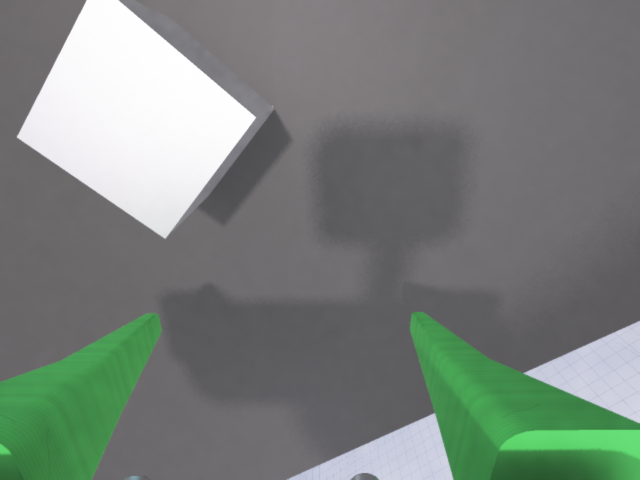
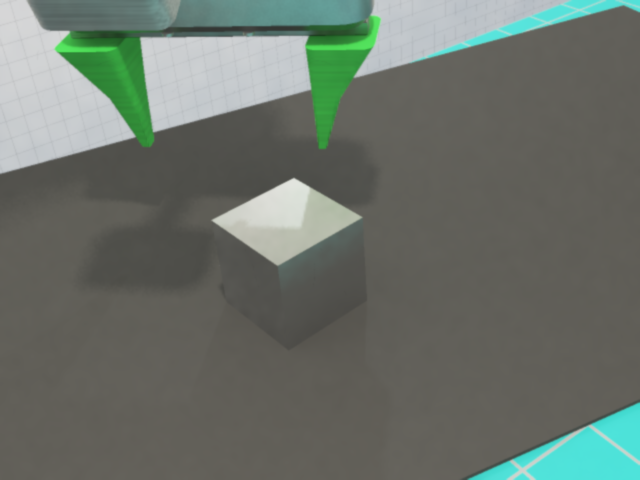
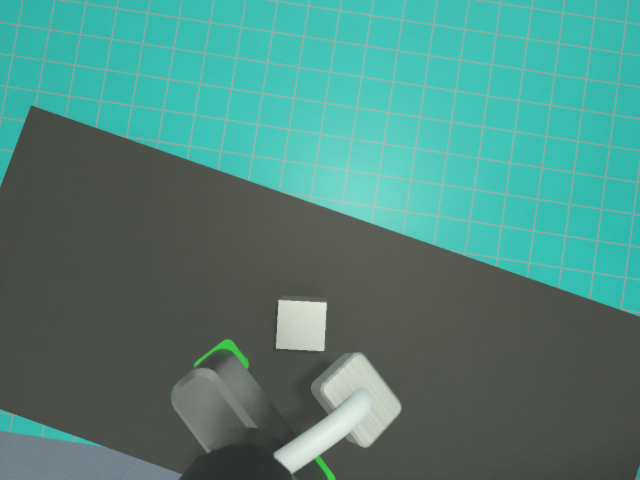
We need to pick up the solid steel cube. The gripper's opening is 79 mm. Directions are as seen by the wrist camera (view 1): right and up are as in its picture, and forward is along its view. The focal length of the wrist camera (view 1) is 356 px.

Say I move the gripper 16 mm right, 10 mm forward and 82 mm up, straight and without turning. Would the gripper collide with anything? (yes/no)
yes
